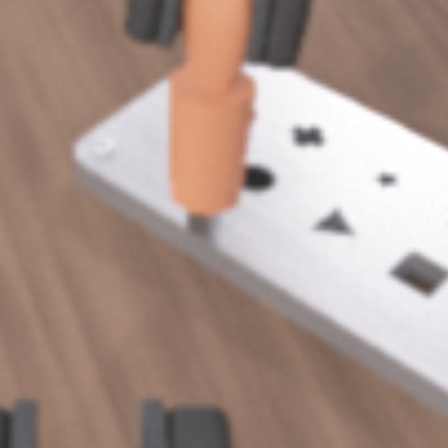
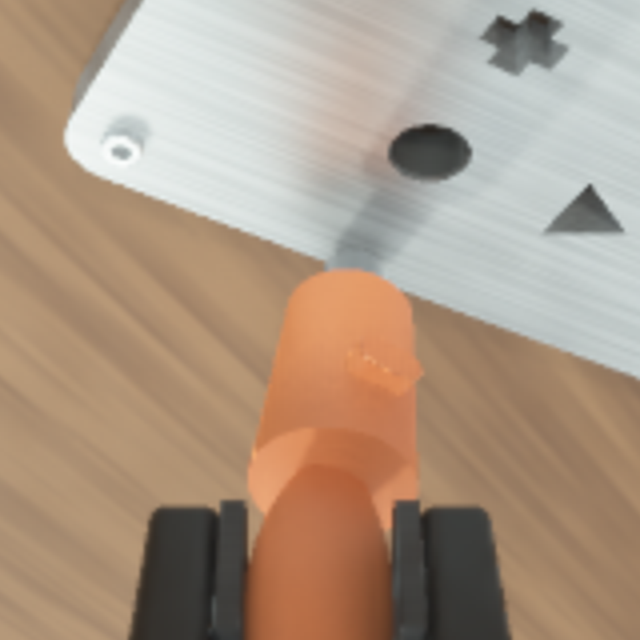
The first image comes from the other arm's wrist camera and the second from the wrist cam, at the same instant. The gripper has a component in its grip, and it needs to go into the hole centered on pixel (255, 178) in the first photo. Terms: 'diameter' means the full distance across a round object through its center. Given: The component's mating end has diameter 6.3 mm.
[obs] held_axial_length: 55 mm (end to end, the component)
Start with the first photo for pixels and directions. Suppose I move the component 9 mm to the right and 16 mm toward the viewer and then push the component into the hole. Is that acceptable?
Not yet. That move goes the wrong way. Swing the component's back end 10 deg toward the viewer, pivoting on its leading end. Move the component 9 mm to the right and 16 mm away from the viewer. Then guide it straight in.
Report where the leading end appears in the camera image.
[202, 226]
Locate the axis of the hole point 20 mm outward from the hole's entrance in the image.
[265, 93]
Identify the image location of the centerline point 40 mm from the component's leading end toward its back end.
[217, 22]
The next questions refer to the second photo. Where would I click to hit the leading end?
[354, 271]
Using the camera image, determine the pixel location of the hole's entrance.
[429, 153]
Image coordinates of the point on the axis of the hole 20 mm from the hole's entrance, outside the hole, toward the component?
[428, 323]
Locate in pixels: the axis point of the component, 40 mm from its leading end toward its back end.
[321, 587]
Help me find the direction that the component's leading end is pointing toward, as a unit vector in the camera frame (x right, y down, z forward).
[0.08, -0.61, 0.79]
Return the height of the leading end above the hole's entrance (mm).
1 mm
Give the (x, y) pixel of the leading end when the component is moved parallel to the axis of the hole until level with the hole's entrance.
[354, 262]
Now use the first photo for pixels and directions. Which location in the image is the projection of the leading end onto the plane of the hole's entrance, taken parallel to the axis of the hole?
[202, 231]
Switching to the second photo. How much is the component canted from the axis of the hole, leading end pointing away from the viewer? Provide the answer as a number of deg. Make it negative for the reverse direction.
9
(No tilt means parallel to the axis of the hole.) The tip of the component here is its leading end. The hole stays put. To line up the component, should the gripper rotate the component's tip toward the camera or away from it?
Rotate the tip 9° toward the camera.
